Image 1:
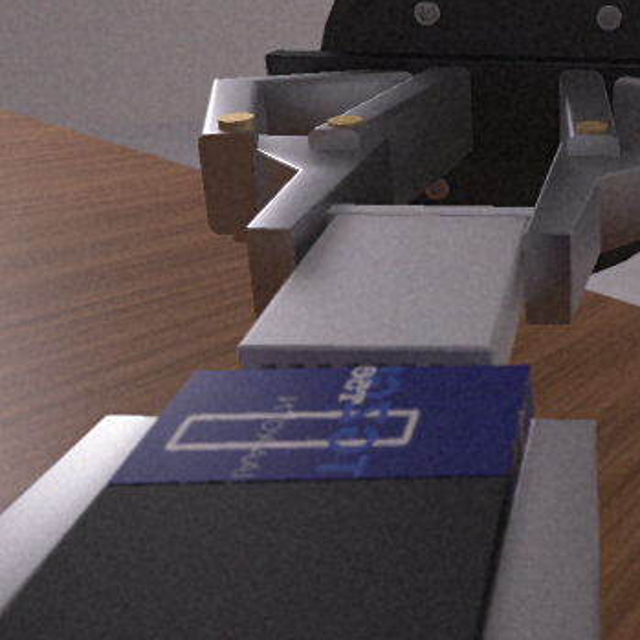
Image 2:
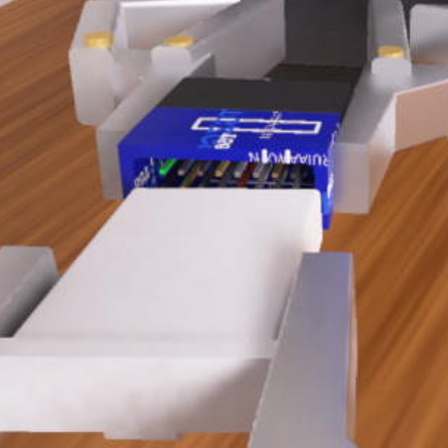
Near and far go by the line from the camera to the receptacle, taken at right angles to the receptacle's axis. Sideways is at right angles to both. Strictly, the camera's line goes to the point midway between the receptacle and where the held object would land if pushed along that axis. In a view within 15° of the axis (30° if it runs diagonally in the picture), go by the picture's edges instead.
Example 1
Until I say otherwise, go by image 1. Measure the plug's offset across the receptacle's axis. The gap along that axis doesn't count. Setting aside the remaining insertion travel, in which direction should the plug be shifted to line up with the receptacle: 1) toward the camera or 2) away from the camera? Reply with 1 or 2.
1

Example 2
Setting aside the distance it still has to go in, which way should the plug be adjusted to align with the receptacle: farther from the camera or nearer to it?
Nearer

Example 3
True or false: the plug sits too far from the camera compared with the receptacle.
True

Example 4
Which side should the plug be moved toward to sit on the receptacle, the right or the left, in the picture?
right

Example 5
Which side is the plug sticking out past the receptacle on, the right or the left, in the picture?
left

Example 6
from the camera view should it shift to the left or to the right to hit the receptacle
to the right
